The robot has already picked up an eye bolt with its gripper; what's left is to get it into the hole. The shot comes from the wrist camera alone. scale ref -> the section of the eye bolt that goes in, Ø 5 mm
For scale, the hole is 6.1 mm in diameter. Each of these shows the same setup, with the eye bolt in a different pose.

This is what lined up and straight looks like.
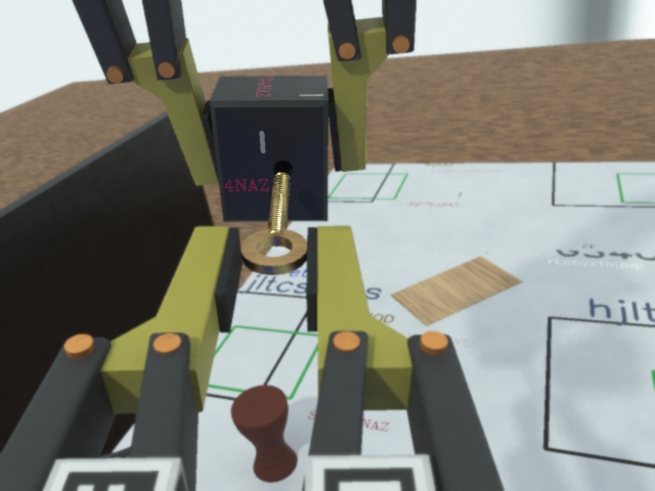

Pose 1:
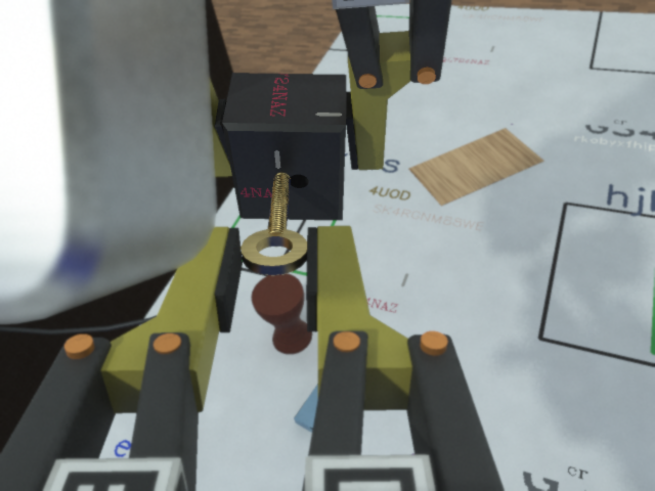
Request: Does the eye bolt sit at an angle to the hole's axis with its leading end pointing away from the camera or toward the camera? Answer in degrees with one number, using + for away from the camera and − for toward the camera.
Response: 19
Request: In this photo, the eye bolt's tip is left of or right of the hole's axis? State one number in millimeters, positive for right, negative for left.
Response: -5.0
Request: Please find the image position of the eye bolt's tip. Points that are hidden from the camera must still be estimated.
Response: (282, 179)
